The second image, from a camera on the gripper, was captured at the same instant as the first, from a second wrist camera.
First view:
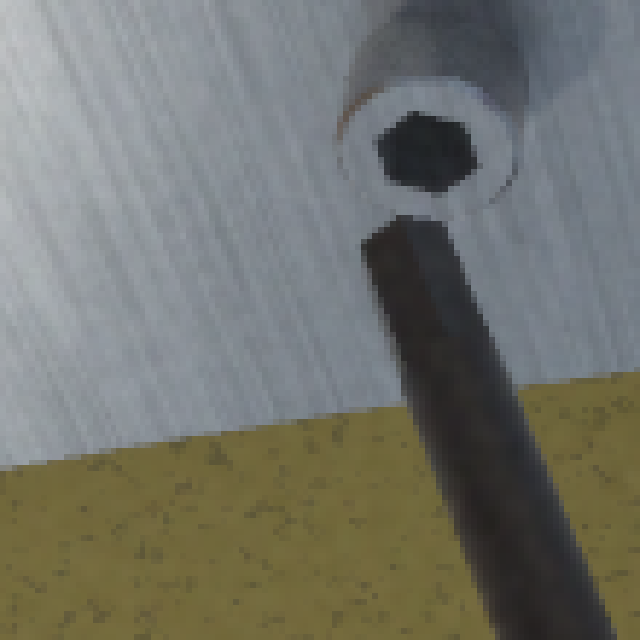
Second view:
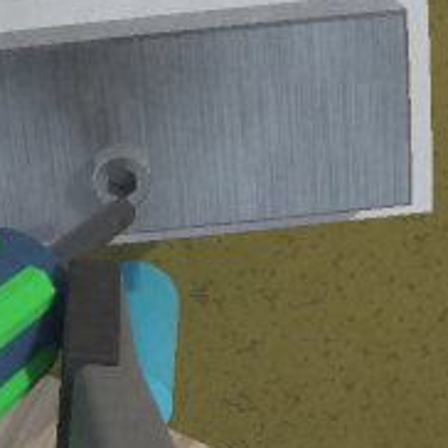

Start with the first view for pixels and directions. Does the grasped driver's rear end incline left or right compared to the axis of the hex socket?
Right
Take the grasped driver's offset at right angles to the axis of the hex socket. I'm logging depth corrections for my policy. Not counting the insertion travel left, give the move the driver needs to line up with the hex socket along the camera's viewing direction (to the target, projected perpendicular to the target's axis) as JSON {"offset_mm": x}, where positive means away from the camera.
{"offset_mm": 1.3}
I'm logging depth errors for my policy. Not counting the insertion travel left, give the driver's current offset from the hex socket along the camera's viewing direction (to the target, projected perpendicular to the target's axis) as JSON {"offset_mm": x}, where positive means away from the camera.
{"offset_mm": -1.3}
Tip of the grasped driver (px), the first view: (402, 247)
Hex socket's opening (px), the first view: (427, 153)
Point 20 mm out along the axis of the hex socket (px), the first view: (388, 390)
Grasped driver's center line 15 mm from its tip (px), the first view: (479, 443)
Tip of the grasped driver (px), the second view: (122, 211)
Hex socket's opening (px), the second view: (121, 183)
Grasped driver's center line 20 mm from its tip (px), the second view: (81, 243)
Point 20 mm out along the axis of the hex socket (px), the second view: (123, 226)
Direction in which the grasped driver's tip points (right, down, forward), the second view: [0.41, -0.19, 0.89]
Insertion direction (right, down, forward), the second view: [0.07, -0.31, 0.95]
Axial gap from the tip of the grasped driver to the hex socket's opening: 10.1 mm
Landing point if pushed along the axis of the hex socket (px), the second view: (122, 190)
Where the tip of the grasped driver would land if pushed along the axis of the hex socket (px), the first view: (421, 134)
